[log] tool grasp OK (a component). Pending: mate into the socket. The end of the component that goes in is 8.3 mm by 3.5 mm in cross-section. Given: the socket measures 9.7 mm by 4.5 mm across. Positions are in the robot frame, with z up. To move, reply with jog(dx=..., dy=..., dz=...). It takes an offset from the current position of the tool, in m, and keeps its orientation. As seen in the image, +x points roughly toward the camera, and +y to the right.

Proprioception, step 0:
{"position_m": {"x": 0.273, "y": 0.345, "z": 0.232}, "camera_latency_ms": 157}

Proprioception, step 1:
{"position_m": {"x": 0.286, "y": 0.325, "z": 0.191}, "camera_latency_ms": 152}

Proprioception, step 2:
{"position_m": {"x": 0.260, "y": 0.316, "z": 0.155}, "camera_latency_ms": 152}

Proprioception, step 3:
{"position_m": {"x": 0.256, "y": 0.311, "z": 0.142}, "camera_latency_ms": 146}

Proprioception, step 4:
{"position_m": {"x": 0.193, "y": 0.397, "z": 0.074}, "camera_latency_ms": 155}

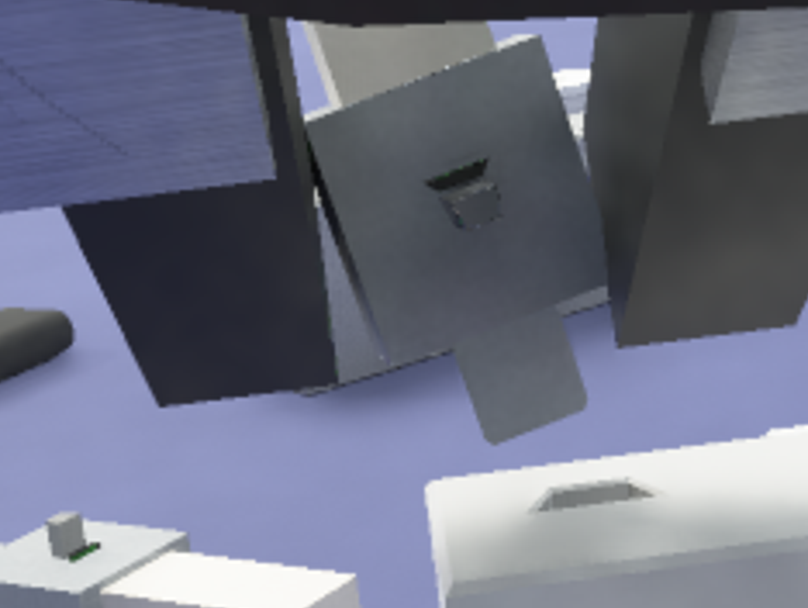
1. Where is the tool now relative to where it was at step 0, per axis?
{"x": -0.080, "y": 0.052, "z": -0.158}

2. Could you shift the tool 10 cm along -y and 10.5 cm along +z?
jog(dx=0.000, dy=-0.100, dz=0.105)
